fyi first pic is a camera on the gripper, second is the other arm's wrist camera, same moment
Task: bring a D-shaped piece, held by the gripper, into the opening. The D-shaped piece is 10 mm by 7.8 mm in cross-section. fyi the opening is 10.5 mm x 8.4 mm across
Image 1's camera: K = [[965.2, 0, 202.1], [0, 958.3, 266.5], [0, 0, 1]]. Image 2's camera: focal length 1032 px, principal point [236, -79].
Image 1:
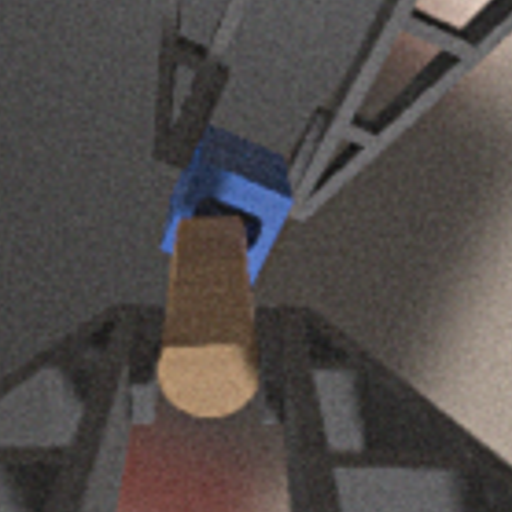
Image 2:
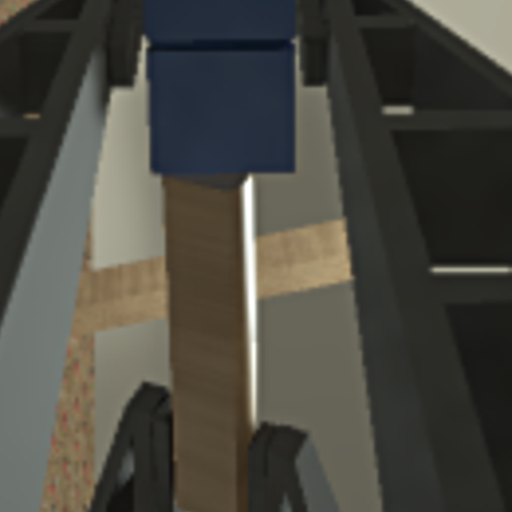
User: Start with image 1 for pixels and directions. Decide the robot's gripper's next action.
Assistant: Roll the D-shaped piece 25.2° clockwise, as seen from its tail end. Shift the D-shaped piece 2.3 mm right. Then slide it straight in.
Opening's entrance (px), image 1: [226, 224]
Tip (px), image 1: [210, 236]
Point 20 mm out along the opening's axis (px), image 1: [226, 274]
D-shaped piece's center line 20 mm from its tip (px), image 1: [209, 286]
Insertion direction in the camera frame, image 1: [0.02, -0.36, 0.93]
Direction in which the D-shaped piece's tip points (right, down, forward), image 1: [0.01, -0.34, 0.94]
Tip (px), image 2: [206, 172]
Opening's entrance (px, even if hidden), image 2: [224, 139]
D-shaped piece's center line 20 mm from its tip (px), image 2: [211, 329]
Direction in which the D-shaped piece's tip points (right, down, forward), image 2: [-0.02, -0.97, -0.25]
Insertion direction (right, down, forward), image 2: [-0.02, -0.96, -0.27]
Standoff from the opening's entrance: 4.6 mm
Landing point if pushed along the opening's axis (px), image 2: [205, 135]
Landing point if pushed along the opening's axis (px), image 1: [210, 226]
